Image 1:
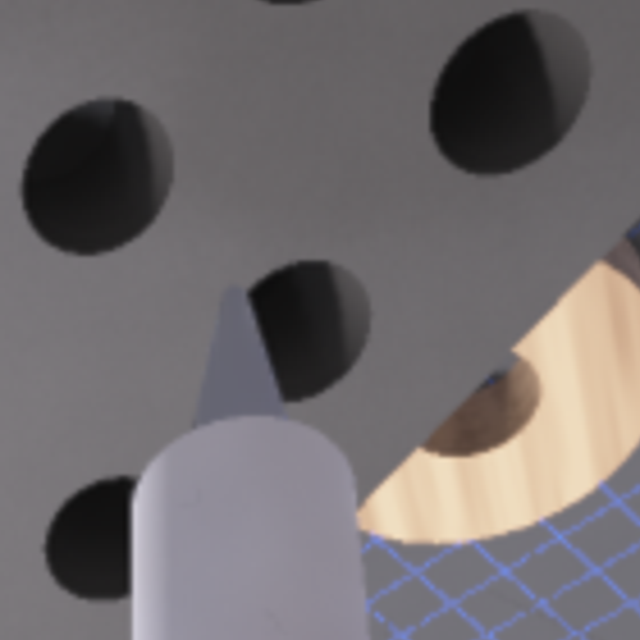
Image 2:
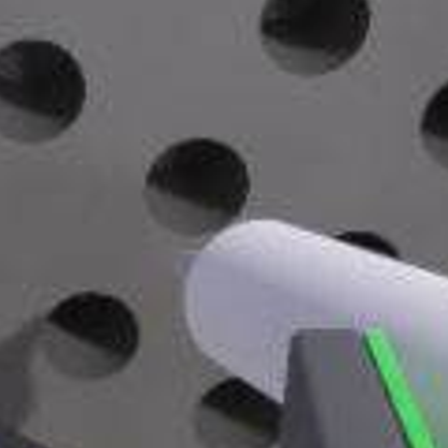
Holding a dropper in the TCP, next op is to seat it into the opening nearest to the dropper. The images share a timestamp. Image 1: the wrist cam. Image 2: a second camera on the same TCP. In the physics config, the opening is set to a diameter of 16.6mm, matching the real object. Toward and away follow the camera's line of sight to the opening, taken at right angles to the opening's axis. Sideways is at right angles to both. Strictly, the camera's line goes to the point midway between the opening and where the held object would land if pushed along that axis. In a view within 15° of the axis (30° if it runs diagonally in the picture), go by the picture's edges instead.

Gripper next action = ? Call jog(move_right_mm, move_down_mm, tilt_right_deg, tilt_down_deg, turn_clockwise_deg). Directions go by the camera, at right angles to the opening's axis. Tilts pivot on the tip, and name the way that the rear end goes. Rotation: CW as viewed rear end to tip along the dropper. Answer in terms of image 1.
jog(-7.1, -2.5, 10, -15, 0)

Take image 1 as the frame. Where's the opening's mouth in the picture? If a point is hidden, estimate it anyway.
(97, 178)

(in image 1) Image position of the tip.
(233, 295)

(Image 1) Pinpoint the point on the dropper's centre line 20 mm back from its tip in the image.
(238, 423)

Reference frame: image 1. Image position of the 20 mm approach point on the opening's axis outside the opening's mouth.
(138, 233)

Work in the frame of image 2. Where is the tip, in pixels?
(178, 258)

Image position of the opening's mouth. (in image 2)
(196, 187)

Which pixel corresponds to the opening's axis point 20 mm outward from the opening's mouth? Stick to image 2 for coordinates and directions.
(216, 239)

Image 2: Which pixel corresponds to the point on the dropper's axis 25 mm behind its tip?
(239, 288)

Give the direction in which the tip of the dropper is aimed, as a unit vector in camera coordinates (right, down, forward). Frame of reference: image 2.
[-0.17, -0.21, 0.96]

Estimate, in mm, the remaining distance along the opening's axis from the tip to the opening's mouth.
31.4 mm

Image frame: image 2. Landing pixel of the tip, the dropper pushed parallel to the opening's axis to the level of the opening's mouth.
(151, 175)

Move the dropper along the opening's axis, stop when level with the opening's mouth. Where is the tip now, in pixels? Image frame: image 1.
(158, 202)

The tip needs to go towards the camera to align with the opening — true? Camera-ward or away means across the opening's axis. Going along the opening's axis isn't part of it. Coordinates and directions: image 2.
no

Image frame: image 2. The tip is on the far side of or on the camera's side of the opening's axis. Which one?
camera's side
